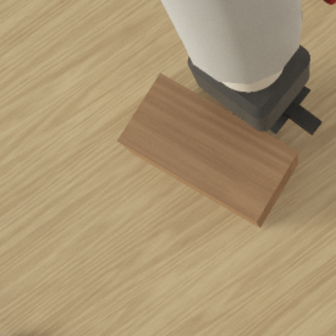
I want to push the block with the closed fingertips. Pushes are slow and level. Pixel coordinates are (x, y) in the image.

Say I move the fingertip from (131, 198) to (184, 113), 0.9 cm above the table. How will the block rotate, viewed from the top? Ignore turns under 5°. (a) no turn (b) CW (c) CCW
b
